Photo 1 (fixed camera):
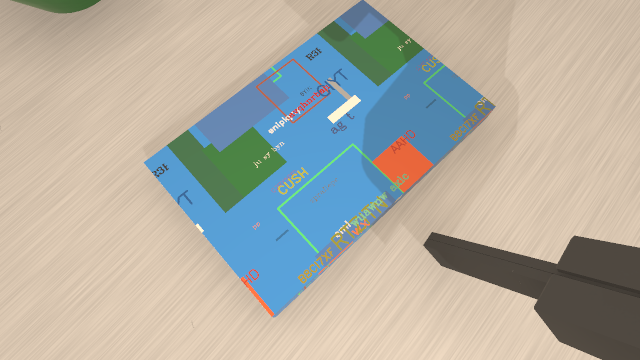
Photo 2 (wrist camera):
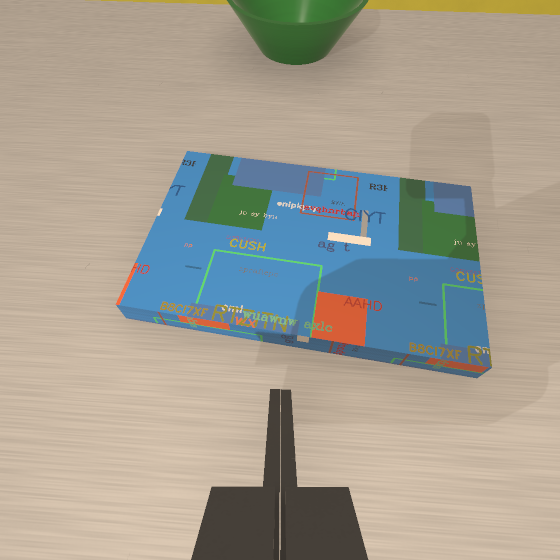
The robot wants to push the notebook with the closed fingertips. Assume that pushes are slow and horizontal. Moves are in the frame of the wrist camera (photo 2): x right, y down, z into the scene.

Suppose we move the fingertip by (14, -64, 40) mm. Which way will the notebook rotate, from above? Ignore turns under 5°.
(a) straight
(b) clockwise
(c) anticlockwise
a

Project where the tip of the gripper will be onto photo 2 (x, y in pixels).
(309, 249)

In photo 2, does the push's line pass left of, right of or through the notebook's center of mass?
Through it

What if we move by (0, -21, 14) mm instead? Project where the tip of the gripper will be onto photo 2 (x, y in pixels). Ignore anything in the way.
(280, 347)

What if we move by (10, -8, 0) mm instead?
(306, 389)
